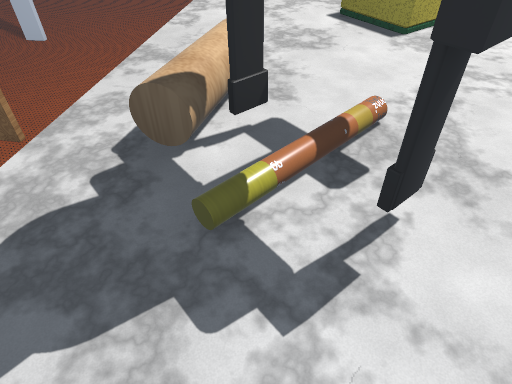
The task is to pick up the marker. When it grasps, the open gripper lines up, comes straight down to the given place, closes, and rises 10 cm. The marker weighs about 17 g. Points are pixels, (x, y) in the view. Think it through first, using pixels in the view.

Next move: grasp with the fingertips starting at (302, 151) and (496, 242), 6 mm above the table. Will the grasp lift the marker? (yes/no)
Way in: a finger hits the marker at (289, 146).
Answer: no
